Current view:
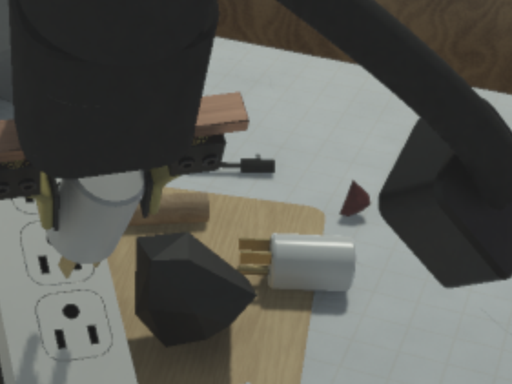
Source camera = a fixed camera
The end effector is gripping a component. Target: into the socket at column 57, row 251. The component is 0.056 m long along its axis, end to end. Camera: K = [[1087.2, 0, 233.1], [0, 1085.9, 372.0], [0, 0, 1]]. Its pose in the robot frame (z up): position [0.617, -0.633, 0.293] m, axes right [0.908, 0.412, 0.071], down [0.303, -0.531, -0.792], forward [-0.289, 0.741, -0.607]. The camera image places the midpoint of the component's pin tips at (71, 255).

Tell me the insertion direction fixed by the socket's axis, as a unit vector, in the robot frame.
[-0.34, 0.36, -0.87]

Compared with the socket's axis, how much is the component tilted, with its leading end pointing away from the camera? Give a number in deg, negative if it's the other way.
-3.1

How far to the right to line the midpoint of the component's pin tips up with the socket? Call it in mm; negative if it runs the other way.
-5

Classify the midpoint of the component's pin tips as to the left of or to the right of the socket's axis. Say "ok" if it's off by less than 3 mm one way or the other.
Right

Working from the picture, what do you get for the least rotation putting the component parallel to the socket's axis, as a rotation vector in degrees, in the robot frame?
[5, -5, -4]

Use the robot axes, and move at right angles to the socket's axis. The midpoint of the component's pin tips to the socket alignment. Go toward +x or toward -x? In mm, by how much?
-x, 8 mm

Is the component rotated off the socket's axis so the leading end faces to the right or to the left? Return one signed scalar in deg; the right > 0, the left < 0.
-7.4

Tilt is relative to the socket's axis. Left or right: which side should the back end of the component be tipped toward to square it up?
Left

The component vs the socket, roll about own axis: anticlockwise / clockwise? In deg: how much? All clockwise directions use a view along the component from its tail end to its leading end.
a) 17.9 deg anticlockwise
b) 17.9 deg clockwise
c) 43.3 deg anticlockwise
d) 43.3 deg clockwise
a

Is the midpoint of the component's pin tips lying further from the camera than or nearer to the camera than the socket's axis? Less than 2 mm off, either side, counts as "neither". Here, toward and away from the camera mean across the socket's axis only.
Nearer

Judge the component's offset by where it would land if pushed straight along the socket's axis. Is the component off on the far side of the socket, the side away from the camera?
No

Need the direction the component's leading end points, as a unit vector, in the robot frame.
[-0.43, 0.25, -0.86]

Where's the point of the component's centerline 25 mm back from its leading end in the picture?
(87, 220)

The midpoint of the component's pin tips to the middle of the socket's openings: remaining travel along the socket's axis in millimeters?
17 mm

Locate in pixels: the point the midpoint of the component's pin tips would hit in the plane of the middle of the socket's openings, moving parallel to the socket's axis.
(67, 277)

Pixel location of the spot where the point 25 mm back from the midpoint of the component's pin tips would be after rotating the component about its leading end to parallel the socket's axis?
(77, 221)
